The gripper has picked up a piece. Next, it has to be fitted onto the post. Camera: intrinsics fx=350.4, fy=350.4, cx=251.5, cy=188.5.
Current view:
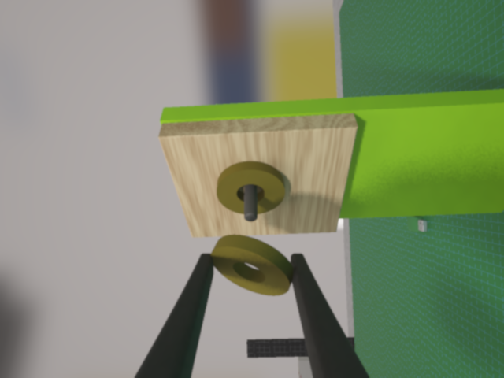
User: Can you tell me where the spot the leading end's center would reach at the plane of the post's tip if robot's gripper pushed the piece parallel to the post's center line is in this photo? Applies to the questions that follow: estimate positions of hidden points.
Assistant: [254, 211]
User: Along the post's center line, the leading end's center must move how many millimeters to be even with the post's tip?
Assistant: 31.4 mm
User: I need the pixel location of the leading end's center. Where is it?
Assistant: [254, 260]
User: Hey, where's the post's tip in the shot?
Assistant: [250, 218]
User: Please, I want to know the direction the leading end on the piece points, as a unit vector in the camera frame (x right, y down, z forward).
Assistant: [0.37, -0.71, 0.60]
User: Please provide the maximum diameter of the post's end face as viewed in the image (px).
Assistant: 11 px
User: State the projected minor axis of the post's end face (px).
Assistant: 6 px
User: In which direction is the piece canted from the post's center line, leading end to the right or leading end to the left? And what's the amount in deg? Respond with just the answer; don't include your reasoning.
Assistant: Right, 22°
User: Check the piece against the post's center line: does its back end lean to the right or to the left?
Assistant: Left
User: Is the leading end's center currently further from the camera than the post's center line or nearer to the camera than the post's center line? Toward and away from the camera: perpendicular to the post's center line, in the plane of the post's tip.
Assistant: Nearer
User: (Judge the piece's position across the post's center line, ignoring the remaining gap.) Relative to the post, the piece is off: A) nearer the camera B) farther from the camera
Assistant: A
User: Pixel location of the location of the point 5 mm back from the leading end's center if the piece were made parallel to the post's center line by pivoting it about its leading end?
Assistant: [254, 269]
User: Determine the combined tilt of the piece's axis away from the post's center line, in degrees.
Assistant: 22°
